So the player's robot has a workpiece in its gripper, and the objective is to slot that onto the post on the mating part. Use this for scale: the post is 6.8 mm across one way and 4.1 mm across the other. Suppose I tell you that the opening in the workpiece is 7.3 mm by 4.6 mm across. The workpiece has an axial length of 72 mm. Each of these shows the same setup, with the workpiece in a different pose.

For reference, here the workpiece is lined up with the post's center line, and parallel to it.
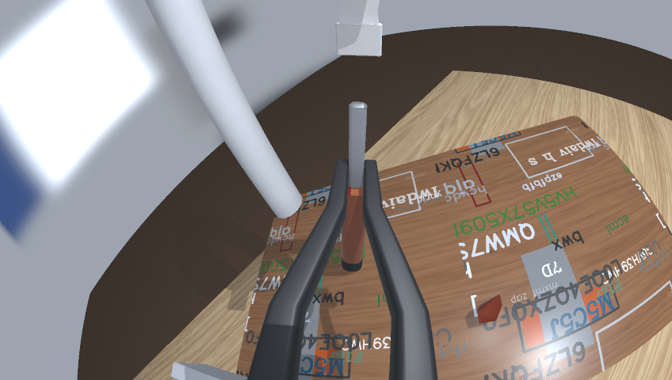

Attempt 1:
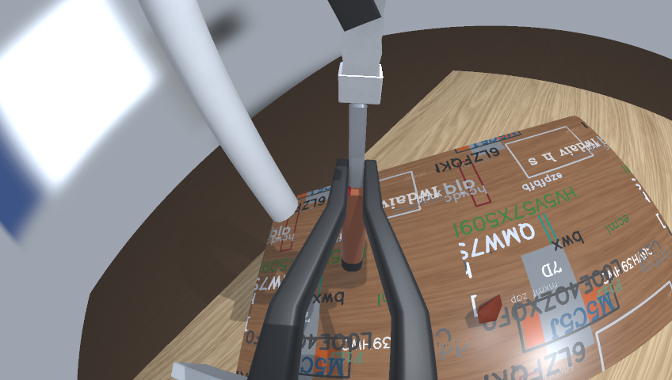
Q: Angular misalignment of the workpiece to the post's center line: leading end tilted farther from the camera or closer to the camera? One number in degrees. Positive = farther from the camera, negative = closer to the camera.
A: 11
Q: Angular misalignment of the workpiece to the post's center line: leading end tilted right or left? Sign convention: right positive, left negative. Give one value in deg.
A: -1
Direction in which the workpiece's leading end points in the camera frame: [0.02, 0.59, 0.80]

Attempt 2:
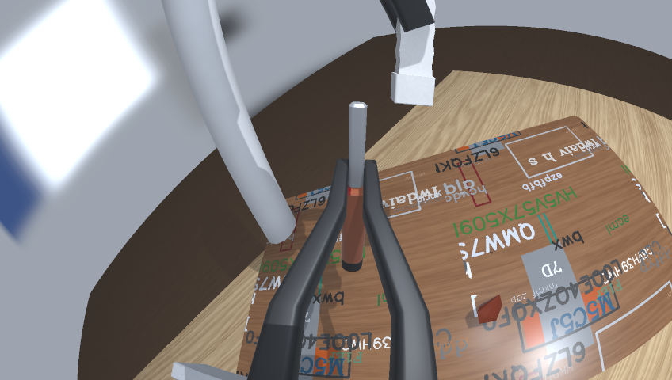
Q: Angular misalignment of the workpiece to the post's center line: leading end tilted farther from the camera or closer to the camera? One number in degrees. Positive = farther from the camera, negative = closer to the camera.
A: -12
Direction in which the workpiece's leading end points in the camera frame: [0.00, 0.86, 0.51]
